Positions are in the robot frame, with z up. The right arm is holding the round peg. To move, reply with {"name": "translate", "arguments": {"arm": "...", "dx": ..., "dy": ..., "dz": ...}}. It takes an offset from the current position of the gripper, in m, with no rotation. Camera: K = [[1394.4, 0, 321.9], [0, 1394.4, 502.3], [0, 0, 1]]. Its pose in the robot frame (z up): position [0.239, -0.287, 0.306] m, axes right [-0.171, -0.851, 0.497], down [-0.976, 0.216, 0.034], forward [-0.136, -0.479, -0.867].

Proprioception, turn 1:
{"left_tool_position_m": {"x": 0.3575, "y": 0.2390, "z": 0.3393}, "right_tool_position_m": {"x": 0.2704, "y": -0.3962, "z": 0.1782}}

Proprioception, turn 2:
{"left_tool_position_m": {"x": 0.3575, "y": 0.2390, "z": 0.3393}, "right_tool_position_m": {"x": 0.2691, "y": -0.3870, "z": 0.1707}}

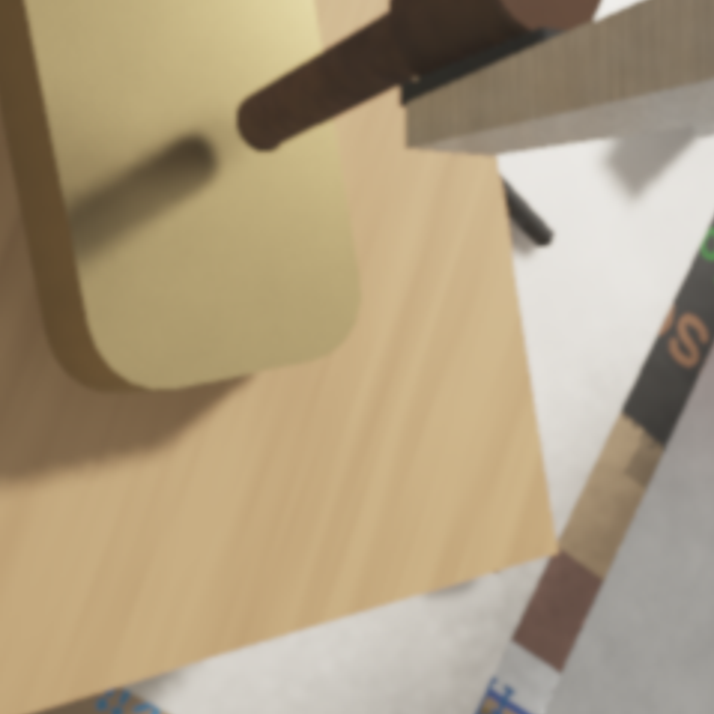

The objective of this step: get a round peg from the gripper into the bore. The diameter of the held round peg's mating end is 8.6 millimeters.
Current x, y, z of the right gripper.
{"x": 0.2691, "y": -0.3870, "z": 0.1707}
